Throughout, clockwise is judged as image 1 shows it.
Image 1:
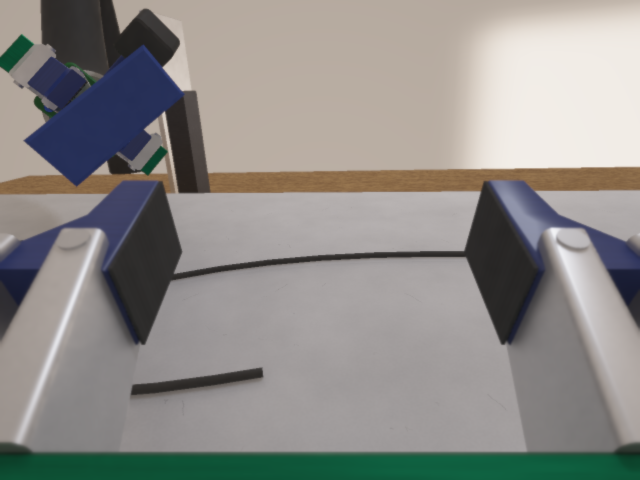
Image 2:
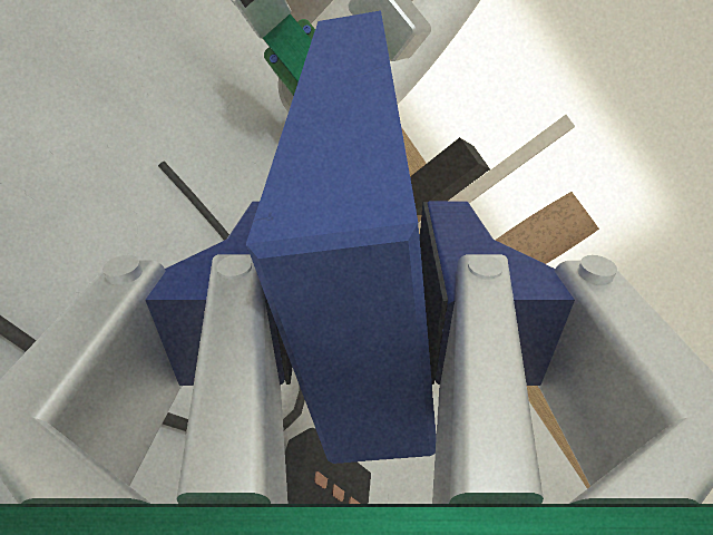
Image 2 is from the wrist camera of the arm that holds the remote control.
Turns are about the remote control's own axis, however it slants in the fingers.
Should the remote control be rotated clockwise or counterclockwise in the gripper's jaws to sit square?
Counterclockwise

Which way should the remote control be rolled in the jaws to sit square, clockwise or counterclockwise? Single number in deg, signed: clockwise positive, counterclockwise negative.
-8.6

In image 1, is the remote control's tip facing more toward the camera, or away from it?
Toward
